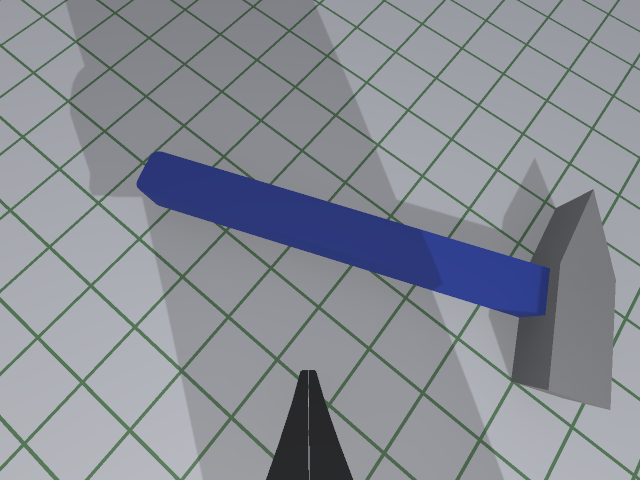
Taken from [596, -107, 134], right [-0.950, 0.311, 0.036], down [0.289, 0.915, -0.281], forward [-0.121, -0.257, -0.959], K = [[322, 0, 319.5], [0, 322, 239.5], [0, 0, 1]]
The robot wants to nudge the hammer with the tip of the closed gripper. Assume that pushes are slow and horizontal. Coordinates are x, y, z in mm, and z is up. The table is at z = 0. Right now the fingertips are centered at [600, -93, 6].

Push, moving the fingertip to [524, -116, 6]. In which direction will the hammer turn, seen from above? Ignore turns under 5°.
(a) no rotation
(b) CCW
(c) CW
c
